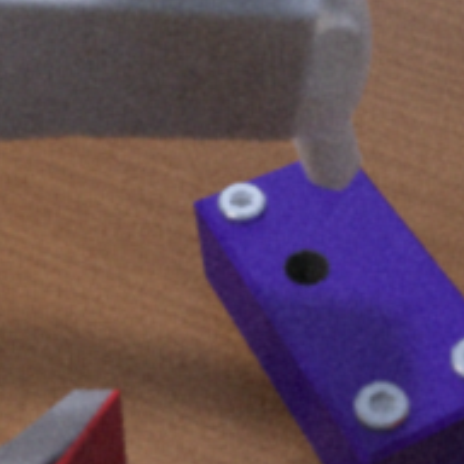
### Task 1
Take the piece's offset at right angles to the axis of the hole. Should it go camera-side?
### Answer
No.
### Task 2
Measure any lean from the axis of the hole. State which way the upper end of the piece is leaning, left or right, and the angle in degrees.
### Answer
Left, 12 degrees
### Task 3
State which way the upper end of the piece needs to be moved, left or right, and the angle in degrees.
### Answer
Right, 12 degrees
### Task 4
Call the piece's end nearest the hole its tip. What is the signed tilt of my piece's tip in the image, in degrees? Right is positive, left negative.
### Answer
12°
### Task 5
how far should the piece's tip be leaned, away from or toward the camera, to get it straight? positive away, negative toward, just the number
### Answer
-12°
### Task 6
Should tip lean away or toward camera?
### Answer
toward
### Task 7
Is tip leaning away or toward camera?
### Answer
away
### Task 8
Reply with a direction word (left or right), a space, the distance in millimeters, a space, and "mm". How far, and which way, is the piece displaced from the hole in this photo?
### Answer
right 3.7 mm
